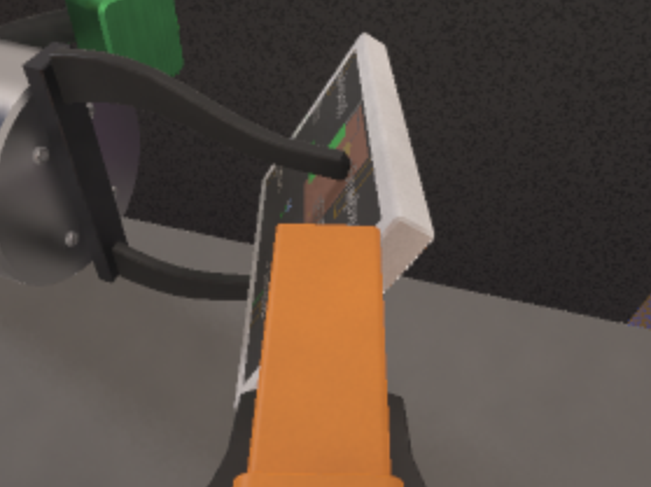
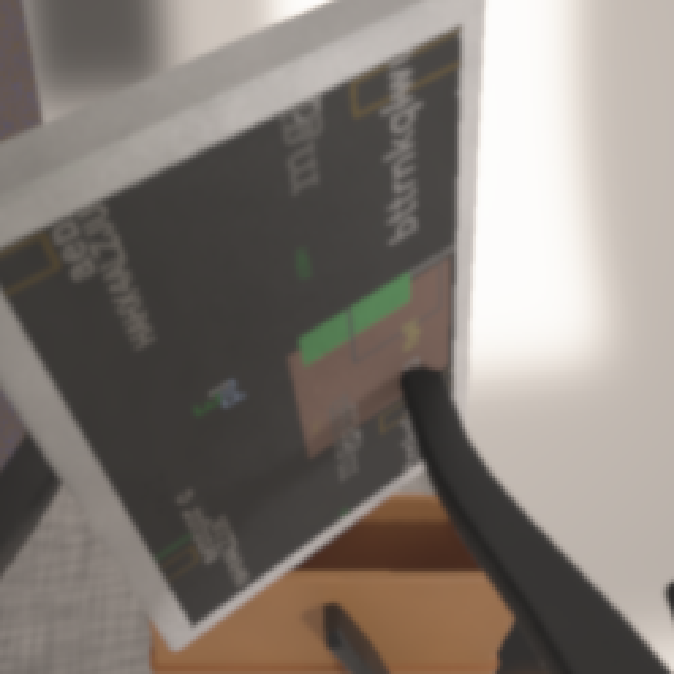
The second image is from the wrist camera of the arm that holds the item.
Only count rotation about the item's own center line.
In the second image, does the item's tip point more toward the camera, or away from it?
Away
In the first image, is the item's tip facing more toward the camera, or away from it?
Toward
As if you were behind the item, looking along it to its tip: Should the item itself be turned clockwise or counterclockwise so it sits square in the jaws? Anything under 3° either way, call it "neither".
Clockwise
